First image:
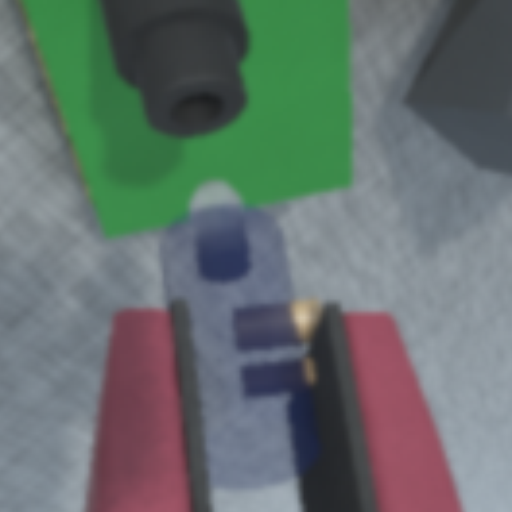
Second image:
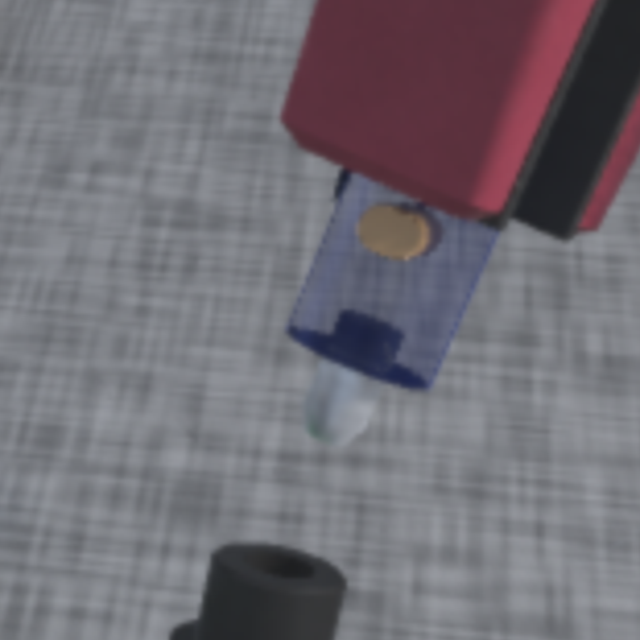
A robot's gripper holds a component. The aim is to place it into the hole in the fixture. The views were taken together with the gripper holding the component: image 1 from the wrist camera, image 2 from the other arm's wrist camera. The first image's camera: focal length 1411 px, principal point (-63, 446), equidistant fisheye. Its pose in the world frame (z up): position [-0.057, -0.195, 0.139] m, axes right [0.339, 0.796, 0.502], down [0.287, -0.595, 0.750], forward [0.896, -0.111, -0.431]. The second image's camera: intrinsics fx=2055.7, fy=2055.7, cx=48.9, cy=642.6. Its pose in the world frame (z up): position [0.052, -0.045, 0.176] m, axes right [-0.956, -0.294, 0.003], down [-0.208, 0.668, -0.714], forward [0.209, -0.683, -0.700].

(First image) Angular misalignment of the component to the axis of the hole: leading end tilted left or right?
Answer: right
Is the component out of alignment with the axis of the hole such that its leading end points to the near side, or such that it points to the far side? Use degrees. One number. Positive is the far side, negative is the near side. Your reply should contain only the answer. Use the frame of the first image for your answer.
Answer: 10
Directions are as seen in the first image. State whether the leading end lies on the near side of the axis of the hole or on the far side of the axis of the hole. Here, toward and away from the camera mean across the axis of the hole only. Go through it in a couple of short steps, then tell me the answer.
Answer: The first image: leading end at (213, 191), hole at (197, 110)
The second image: leading end at (324, 437), hole at (279, 565)
Let g be the gap along the axis, d the offset away from the first image's camera, and s the offset to the right in the first image
s ≈ -0.5 mm
In the first image it looks 8.4 mm out along the axis: 0.83 g + 0.56 d = 8.4
In the second image it looks 1.3 mm across the axis (right is positive): -0.99 d - 0.16 s = 1.3
Solving: g = 11.0 mm, d = -1.2 mm
Final answer: near side
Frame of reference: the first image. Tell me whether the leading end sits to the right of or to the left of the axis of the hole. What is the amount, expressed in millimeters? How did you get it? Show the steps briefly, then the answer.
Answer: Leading end at (213, 191), hole at (197, 110)
Gap along the axis ≈ 11.0 mm
Pushed straight in, it lands at (191, 104)
Its miss has a component of 4.8 px left
Scale that way ≈ 9.5 px/mm
Offset = 4.8 / 9.5 = 0.5 mm
Final answer: 0.5 mm left
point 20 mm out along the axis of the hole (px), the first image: (237, 273)
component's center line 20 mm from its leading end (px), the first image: (237, 354)
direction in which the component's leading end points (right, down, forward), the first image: [0.00, -0.86, 0.52]
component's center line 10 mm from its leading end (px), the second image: (374, 319)
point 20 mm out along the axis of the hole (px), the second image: (332, 323)
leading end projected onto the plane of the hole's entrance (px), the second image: (295, 567)
